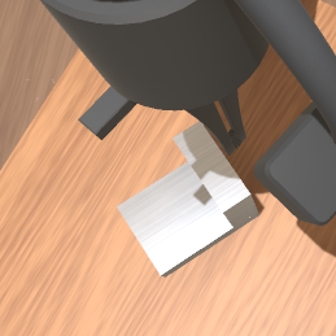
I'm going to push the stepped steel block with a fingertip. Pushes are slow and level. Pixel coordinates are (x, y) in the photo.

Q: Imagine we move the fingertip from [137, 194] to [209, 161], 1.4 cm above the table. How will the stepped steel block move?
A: It slides, and turns clockwise by about 30° (seen from above).
